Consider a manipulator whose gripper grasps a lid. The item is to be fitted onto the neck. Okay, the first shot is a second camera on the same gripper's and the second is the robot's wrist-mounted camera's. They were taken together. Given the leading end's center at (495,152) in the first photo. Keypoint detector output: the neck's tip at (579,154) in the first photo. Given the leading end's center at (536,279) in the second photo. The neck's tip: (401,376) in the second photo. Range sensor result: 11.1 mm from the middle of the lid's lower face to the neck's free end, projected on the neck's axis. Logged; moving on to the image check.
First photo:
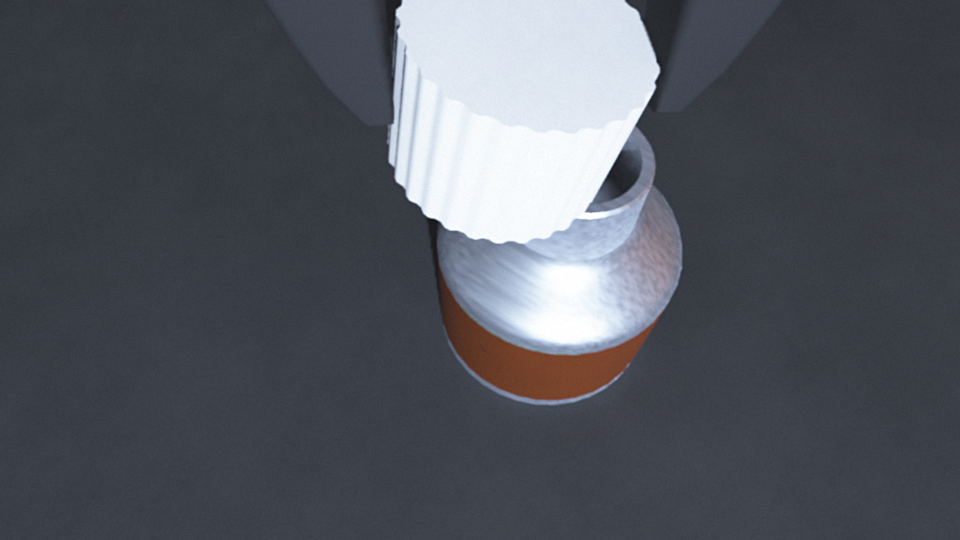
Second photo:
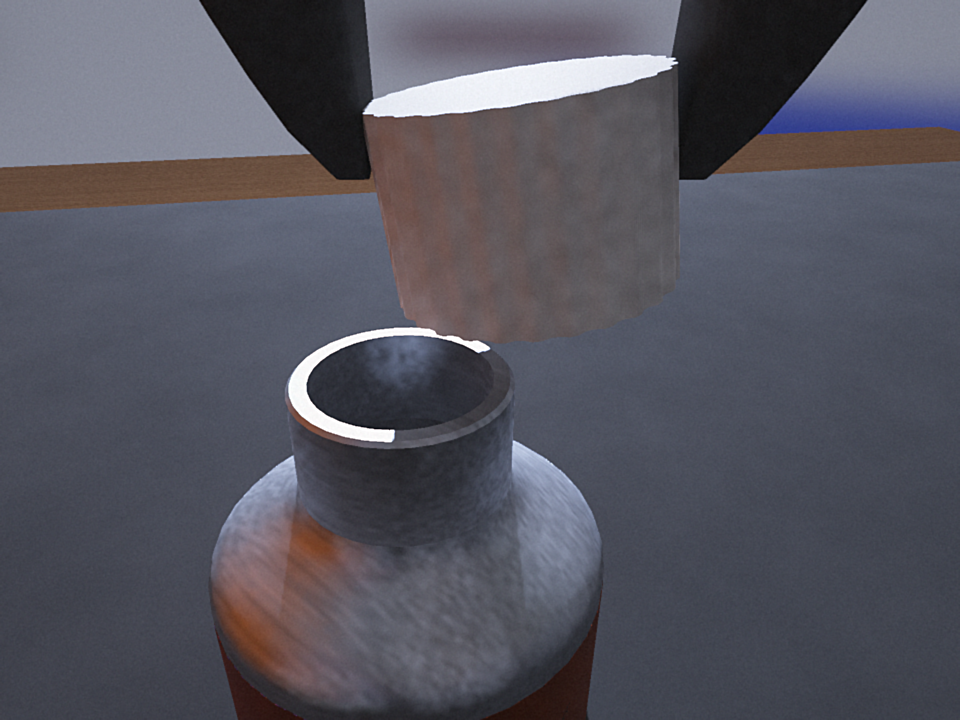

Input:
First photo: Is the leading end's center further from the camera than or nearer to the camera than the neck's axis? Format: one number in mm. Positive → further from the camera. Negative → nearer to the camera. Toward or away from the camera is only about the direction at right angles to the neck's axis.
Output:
-13.0
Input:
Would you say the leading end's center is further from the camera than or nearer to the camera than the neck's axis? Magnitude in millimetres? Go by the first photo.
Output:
Nearer, 13.0 mm
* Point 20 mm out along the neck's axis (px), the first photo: (598,78)
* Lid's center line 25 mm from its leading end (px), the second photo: (515,95)
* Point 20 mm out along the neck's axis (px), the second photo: (393,239)
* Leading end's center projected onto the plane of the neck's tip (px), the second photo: (532,348)
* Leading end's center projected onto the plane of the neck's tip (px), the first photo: (492,190)
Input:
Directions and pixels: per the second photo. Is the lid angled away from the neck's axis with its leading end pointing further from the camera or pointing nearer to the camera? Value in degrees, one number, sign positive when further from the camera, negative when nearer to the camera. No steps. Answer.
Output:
-1
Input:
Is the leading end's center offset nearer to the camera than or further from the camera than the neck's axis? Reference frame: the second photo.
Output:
Further
